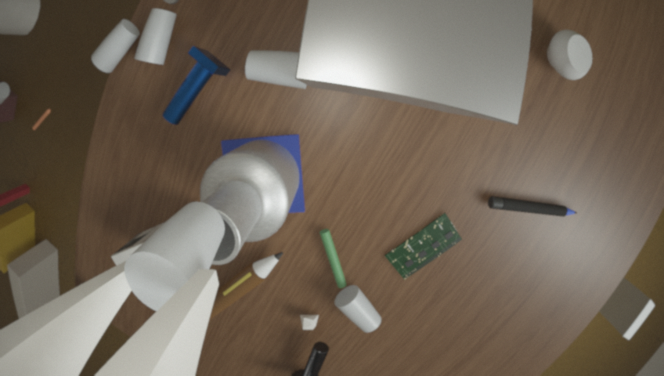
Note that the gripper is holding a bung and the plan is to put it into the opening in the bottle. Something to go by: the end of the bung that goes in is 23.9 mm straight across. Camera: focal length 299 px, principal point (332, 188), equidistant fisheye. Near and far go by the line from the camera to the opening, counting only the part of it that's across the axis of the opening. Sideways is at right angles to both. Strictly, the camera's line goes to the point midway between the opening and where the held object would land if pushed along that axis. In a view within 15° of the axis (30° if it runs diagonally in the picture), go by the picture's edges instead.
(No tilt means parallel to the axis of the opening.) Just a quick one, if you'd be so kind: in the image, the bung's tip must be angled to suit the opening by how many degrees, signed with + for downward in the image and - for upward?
+4°
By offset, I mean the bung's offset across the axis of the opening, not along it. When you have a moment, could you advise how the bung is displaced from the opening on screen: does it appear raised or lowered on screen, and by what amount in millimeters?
Raised, 6.5 mm
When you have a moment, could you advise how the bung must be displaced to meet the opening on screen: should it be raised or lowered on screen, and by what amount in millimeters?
Lowered, 6.5 mm
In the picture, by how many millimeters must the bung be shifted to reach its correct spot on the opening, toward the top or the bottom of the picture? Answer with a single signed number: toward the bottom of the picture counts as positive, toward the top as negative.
+6.5 mm
